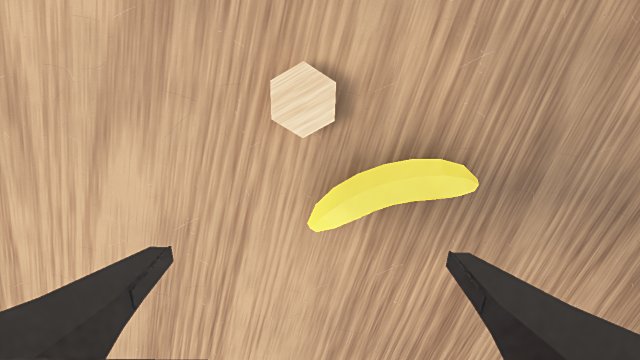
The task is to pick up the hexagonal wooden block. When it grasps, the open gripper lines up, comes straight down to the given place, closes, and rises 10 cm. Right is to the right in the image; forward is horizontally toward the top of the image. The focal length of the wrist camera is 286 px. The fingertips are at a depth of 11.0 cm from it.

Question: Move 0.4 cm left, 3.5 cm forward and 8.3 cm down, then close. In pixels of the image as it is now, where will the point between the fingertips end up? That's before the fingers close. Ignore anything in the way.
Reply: (306, 129)

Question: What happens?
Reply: It slips out as the fingers close.

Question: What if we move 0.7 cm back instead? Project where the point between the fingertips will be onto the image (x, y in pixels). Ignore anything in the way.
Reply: (311, 270)

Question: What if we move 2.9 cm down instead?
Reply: (312, 220)

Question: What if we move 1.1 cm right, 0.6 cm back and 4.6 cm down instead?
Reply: (332, 215)

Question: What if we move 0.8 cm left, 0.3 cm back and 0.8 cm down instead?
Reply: (291, 251)

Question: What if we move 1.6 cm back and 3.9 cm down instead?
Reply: (312, 239)

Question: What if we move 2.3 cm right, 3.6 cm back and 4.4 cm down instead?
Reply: (353, 264)

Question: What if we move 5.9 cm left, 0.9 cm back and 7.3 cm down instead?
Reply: (218, 201)

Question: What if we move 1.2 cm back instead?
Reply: (311, 281)
